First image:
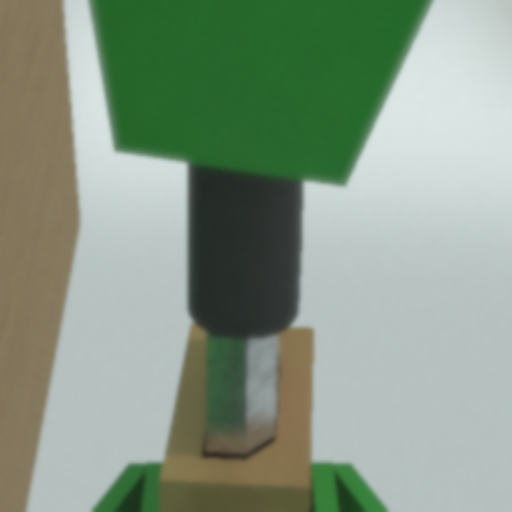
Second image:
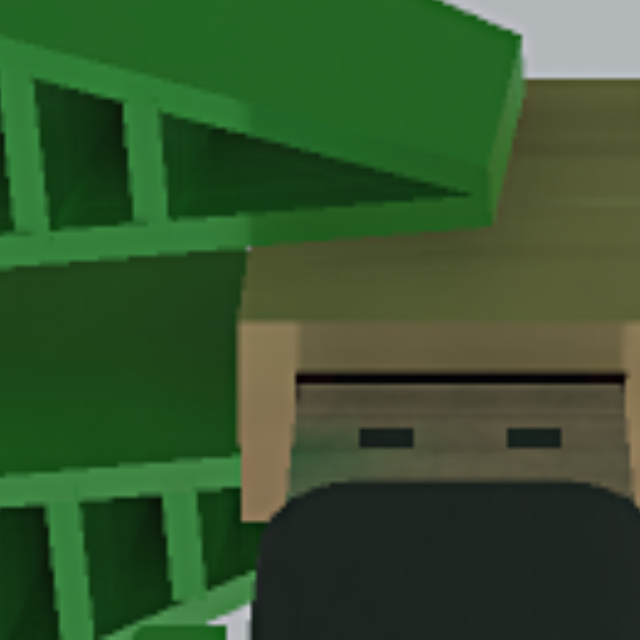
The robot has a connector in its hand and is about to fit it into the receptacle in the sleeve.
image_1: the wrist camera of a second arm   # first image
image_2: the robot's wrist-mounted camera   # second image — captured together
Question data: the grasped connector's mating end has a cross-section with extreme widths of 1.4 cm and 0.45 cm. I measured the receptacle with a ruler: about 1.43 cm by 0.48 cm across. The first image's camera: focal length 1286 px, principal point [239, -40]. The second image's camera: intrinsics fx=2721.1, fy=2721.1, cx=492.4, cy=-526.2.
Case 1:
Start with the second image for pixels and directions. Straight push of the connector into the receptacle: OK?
Yes. It's lined up and straight, so slide it straight in.
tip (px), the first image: [246, 394]
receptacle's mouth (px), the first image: [244, 396]
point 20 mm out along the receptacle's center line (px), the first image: [247, 134]
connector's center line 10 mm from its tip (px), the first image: [247, 267]
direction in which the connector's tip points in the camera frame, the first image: [-0.01, 0.97, 0.26]
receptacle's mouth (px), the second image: [460, 422]
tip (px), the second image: [460, 426]
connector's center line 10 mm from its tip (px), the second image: [460, 571]
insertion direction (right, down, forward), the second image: [-0.01, -0.24, 0.97]
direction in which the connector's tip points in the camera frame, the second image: [-0.01, -0.24, 0.97]
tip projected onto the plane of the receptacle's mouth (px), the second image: [460, 424]
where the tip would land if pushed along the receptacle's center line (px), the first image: [246, 396]
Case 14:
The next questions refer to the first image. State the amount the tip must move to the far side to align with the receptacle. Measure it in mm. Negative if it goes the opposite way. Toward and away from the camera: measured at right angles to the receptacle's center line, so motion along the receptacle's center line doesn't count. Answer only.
0.0
